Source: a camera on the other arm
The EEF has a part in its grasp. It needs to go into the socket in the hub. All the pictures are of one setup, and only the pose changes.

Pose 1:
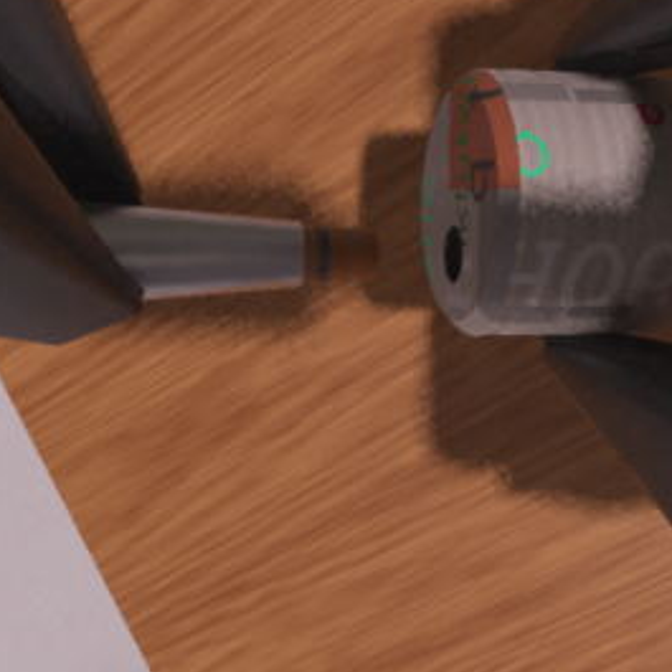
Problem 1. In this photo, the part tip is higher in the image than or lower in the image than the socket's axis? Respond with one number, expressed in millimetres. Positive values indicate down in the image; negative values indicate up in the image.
0.0
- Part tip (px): (373, 254)
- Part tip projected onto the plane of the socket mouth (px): (453, 254)
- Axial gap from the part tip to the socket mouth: 10.4 mm

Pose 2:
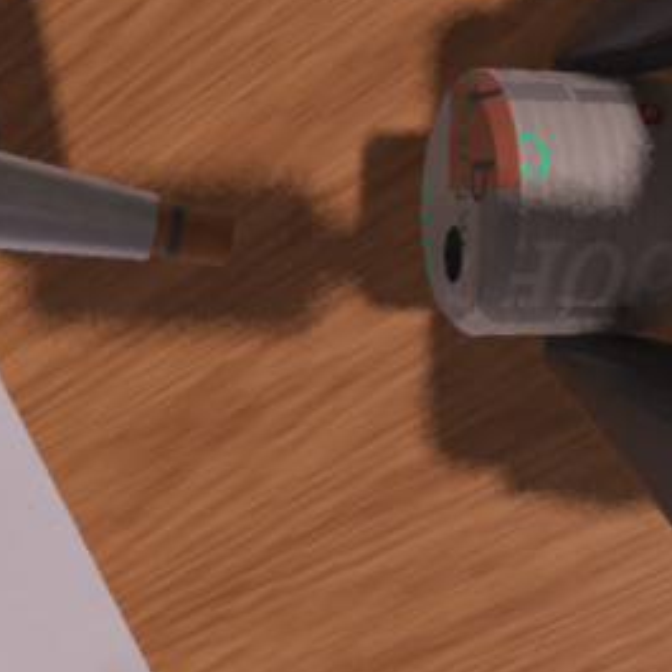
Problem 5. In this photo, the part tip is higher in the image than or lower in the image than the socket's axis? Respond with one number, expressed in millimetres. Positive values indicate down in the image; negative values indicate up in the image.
-1.7
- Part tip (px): (227, 240)
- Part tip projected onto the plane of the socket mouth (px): (449, 241)
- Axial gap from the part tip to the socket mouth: 28.4 mm

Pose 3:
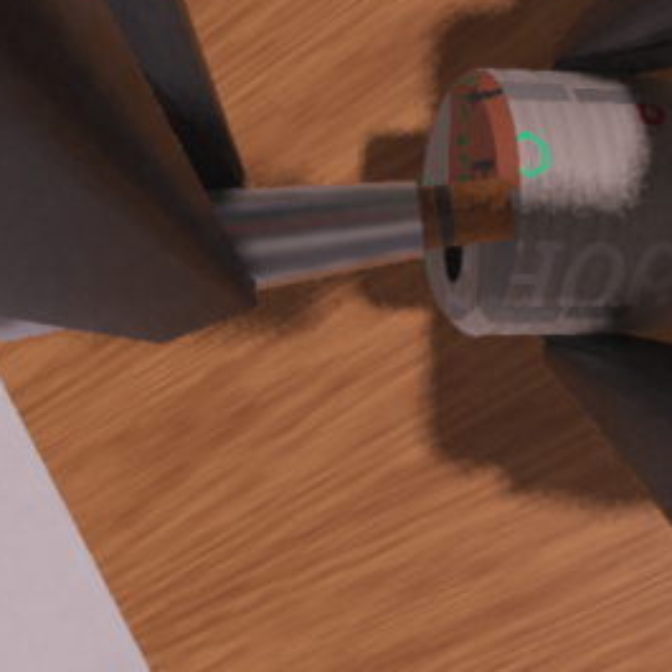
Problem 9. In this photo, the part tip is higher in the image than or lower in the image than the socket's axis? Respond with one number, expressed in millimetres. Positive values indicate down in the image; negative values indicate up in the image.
-5.4
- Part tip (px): (508, 207)
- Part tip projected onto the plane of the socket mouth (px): (517, 207)
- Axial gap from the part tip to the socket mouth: 1.0 mm

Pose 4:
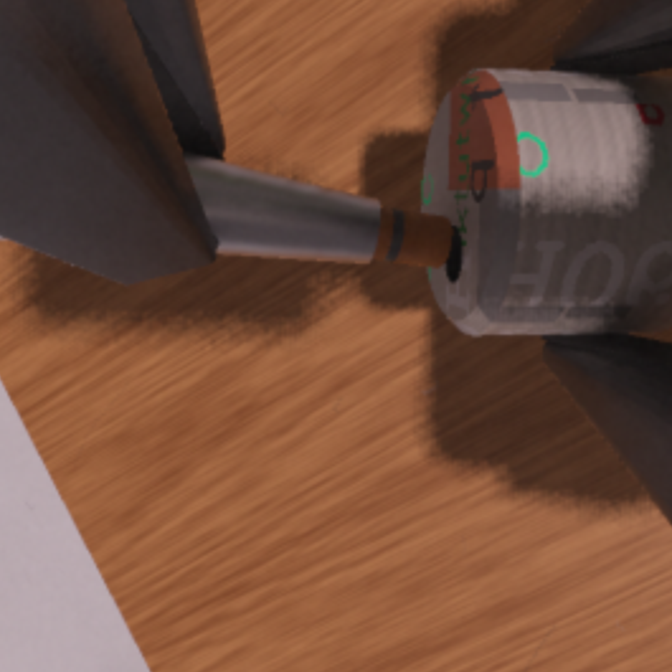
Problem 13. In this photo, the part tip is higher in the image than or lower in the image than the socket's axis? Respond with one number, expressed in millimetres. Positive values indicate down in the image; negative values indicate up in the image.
-1.5
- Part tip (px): (443, 242)
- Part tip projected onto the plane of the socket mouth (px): (455, 242)
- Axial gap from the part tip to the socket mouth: 1.5 mm

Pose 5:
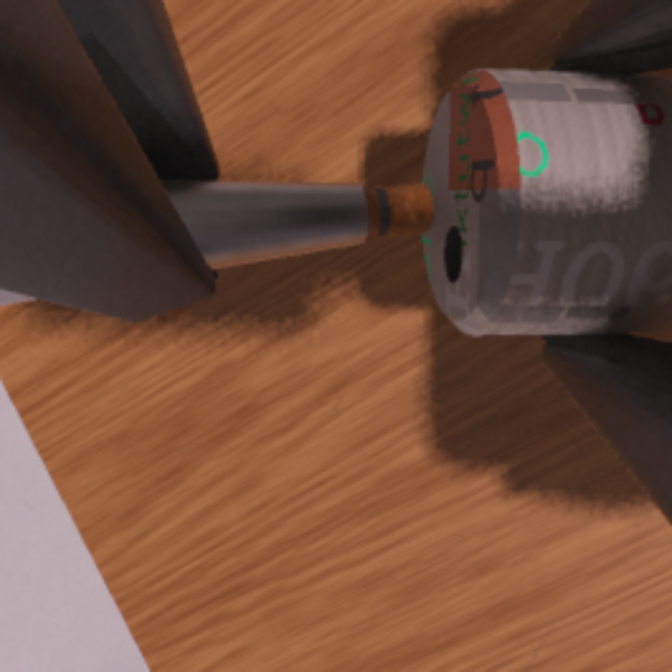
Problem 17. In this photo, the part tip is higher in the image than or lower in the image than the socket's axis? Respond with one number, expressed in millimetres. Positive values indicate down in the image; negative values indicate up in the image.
-6.0
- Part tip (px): (424, 208)
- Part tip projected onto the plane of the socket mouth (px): (432, 208)
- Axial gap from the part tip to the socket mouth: 1.1 mm

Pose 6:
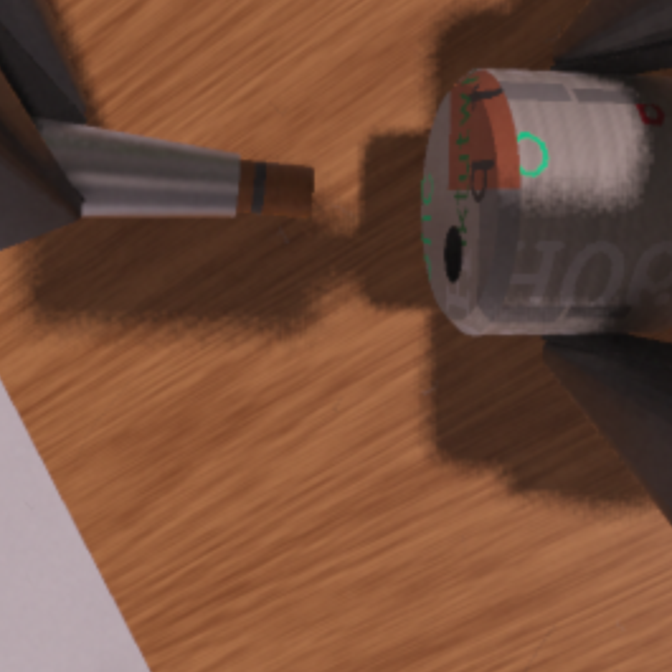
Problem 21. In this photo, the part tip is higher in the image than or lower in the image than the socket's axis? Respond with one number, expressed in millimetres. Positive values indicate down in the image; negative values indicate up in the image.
-7.7
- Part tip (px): (310, 192)
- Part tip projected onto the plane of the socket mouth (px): (443, 194)
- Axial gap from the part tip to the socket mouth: 17.5 mm

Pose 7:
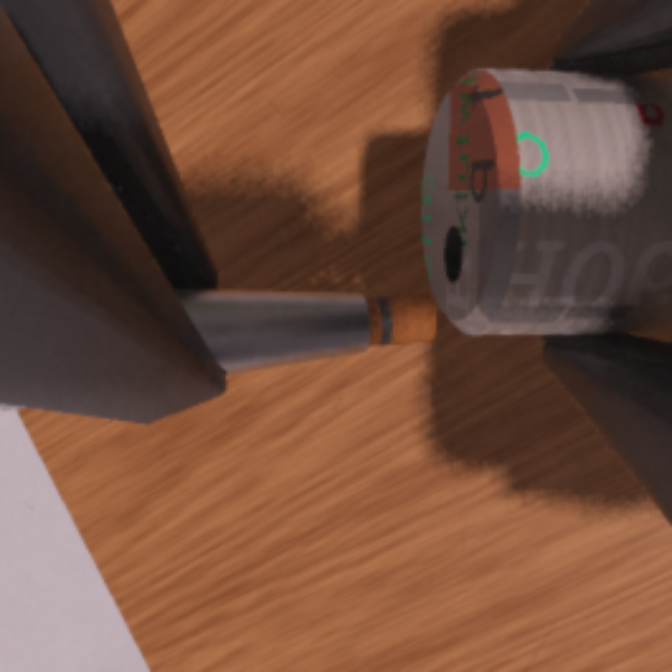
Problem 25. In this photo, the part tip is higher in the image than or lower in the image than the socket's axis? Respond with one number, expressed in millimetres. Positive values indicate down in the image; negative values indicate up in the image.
8.3
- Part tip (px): (428, 317)
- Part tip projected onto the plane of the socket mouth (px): (431, 317)
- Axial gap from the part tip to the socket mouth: 0.3 mm
